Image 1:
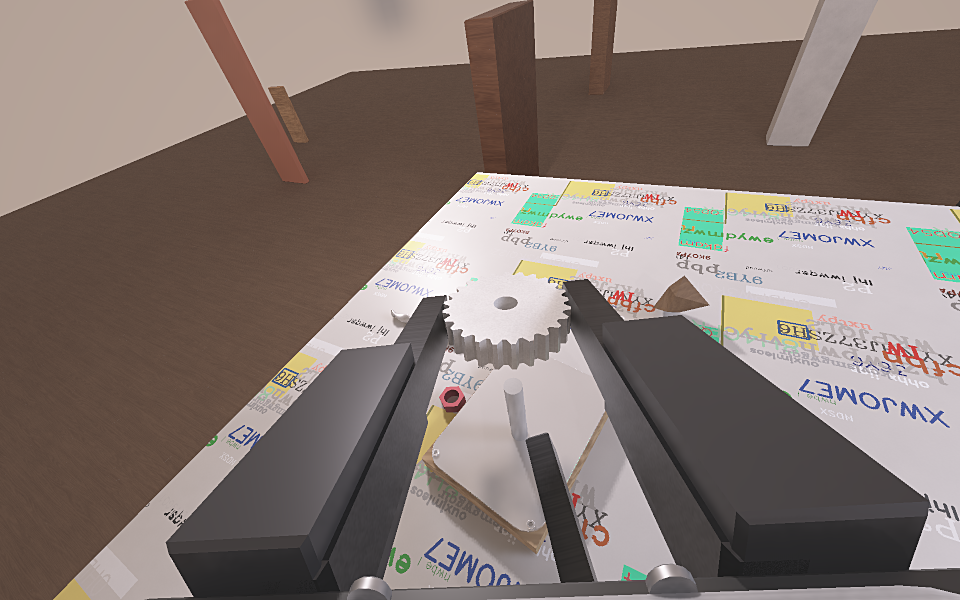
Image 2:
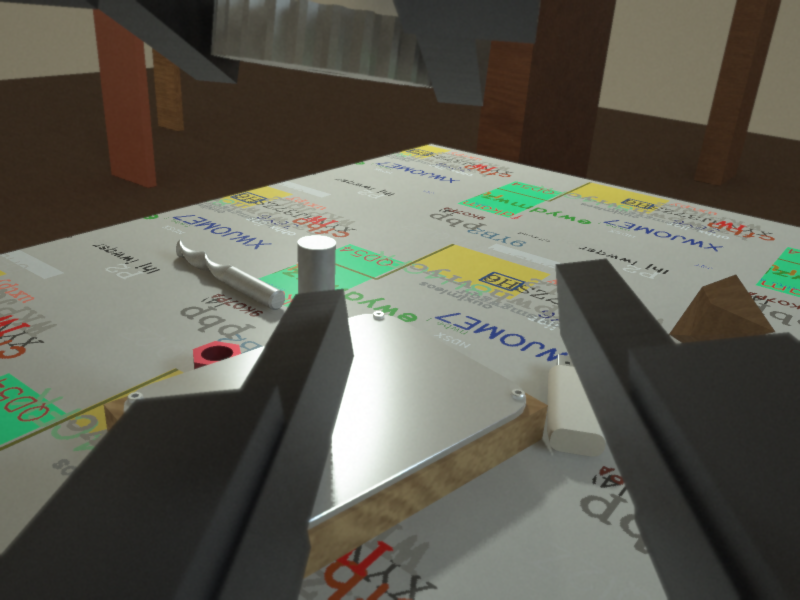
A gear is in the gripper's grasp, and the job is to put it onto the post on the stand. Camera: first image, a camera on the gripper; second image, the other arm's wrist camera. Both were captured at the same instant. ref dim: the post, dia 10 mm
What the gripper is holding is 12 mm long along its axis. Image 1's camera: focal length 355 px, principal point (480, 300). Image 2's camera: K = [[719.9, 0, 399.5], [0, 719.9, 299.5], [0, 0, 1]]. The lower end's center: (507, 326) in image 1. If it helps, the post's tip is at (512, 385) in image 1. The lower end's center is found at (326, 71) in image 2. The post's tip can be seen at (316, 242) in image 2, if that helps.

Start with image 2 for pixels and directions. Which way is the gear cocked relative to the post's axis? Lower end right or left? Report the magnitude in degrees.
left, 6 degrees
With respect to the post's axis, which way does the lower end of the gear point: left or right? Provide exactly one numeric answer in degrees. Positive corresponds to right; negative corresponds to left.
-6
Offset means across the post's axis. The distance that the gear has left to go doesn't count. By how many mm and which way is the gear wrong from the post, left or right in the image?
2 mm right
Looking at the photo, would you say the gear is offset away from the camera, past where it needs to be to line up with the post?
Yes
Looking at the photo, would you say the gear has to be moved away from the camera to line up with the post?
No
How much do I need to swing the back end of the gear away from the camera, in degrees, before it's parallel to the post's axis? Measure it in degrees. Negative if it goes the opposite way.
-9
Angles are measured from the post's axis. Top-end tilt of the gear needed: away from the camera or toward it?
The top end needs tilting 9° toward the camera.
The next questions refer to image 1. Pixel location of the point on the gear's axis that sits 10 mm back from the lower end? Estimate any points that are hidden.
(506, 307)
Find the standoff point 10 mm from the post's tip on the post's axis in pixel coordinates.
(511, 374)
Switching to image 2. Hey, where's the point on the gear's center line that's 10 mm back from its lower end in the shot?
(330, 28)
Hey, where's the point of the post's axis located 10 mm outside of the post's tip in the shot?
(317, 205)
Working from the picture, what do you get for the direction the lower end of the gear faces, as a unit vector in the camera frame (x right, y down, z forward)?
[-0.14, 0.95, 0.27]
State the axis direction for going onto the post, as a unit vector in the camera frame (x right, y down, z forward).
[-0.06, 0.90, 0.42]
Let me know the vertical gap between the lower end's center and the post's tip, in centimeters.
4.3 cm
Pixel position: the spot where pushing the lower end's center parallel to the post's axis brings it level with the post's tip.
(323, 239)
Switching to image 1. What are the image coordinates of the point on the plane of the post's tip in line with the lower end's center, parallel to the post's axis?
(514, 381)
